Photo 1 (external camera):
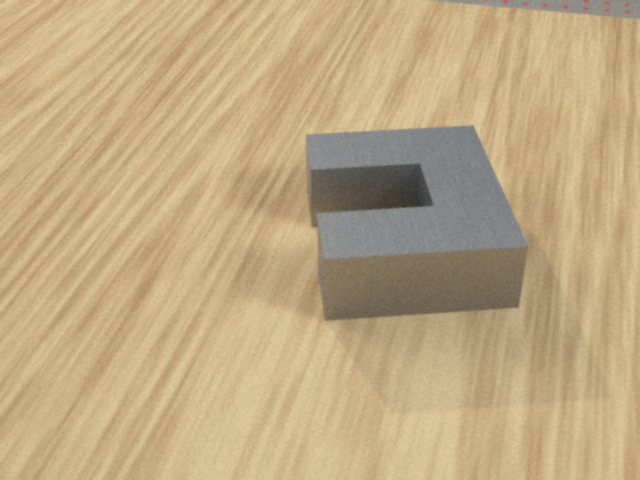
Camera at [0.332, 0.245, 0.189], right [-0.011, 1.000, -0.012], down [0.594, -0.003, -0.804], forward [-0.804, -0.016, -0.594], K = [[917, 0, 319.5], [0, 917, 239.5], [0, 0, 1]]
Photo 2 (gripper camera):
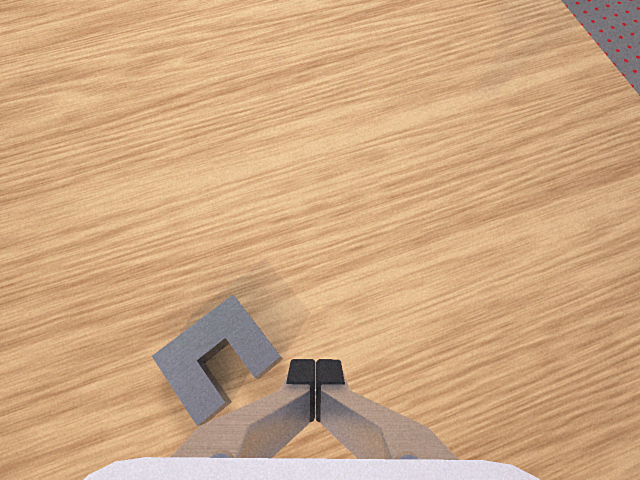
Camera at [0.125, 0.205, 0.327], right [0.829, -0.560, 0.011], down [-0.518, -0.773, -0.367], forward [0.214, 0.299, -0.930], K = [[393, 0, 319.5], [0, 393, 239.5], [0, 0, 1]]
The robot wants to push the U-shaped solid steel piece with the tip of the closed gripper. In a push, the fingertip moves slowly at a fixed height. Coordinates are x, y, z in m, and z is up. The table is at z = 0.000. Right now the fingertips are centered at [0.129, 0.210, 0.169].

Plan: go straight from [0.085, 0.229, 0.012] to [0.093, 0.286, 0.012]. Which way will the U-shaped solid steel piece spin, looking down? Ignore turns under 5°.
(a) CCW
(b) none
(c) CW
a
